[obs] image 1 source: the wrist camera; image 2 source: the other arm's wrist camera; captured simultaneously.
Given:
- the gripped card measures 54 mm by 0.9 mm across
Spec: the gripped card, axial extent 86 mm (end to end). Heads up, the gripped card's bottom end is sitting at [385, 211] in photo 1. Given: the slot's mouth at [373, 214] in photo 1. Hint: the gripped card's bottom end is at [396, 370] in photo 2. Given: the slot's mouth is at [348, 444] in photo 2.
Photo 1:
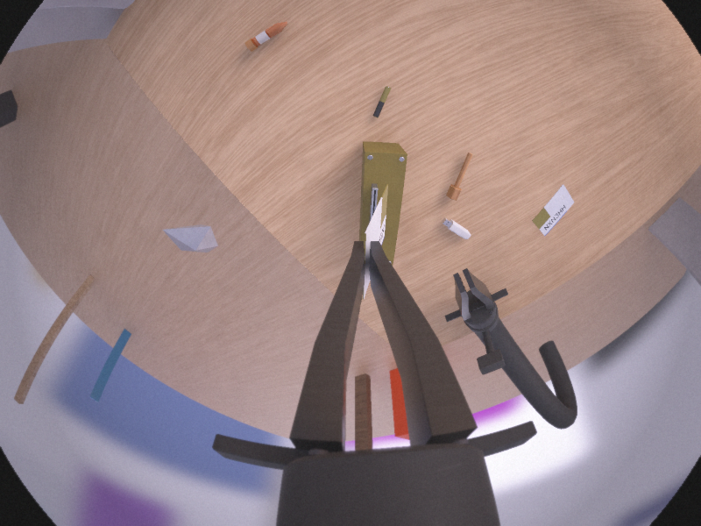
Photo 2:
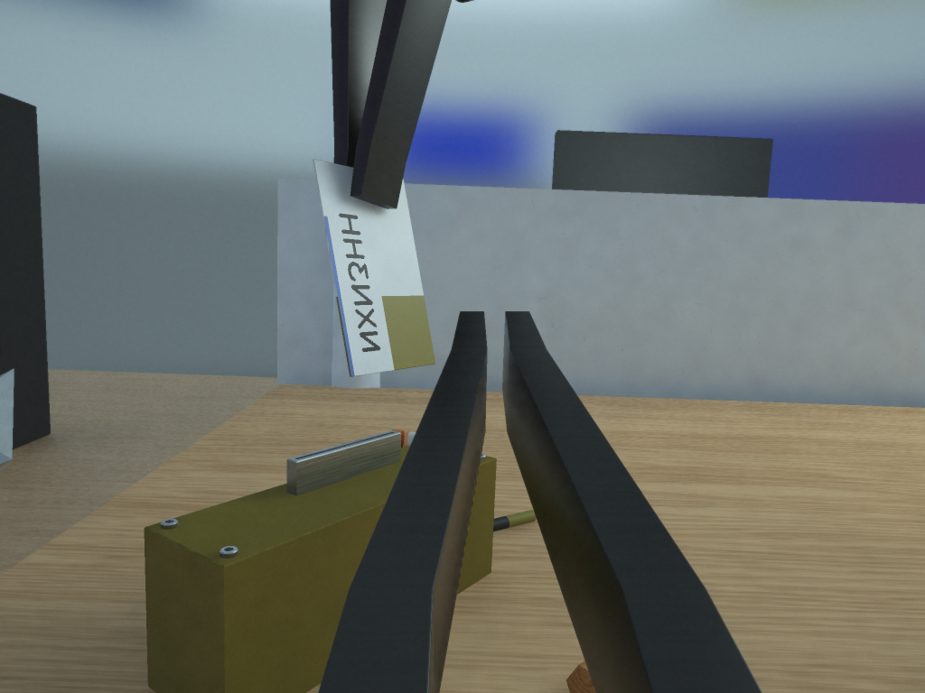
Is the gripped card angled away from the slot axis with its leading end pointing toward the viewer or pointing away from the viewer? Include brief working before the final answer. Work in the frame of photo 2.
If it were straight, the gripped card would be seen about 81° from end-on
It's seen about 91° from end-on
Its tail end leans 91 - 81 = 10° away from the viewer, so its leading end points toward the viewer
Answer: toward
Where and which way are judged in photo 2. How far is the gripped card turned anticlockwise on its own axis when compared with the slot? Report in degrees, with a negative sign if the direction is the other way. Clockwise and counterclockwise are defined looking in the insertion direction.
1
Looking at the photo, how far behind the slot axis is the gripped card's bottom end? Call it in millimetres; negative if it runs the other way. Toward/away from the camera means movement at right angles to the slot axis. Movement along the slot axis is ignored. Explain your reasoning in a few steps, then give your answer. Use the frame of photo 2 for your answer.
Photo 2: leading end at [396, 370], slot at [348, 444]
Photo 1: leading end at [385, 211], slot at [373, 214]
Let g be the gap along the axis, d the offset away from photo 2's camera, and s the offset to the right in photo 2
s ≈ 18.8 mm
In photo 2 it looks 30.7 mm out along the axis: 0.96 g + 0.27 d - 0.01 s = 30.7
In photo 1 it looks -0.8 mm out along the axis: 0.47 g - 0.75 d - 0.47 s = -0.8
Solving: g = 29.9 mm, d = 8.0 mm
Answer: 8.0
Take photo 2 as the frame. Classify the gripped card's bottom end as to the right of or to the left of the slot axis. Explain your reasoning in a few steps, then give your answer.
Leading end at [396, 370], slot at [348, 444]
Gap along the axis ≈ 29.9 mm
Pushed straight in, it lands at [394, 439]
Its miss has a component of 45.5 px to the right
Scale that way ≈ 2.42 px/mm
Offset = 45.5 / 2.42 = 18.8 mm
Answer: right
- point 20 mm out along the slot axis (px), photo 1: [374, 223]
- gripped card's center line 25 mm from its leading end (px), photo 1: [381, 224]
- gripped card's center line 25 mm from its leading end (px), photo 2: [386, 311]
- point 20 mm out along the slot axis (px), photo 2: [349, 396]
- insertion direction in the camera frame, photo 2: [-0.04, 0.99, 0.13]
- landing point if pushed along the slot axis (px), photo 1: [382, 198]
